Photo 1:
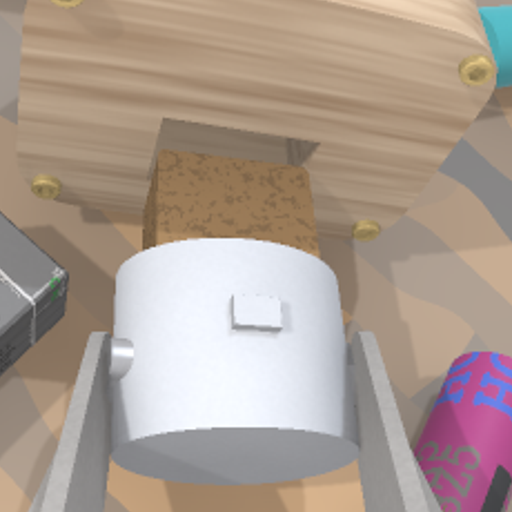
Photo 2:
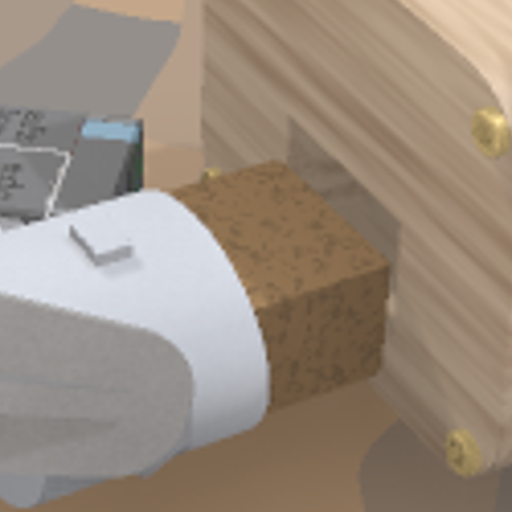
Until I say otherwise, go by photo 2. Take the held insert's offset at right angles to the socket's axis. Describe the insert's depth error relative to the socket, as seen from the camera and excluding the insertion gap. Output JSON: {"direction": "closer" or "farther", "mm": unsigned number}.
{"direction": "farther", "mm": 3.5}

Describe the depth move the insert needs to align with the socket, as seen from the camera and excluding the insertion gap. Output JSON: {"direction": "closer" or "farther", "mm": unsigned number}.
{"direction": "closer", "mm": 3.5}

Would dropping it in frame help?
No

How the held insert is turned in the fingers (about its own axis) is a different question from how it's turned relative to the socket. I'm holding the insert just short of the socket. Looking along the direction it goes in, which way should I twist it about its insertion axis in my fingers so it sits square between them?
Counterclockwise

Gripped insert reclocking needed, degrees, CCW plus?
+14°

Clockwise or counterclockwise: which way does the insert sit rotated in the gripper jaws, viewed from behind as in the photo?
Clockwise

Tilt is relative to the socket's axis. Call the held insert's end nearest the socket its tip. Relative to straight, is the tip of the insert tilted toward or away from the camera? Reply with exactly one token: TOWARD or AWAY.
AWAY
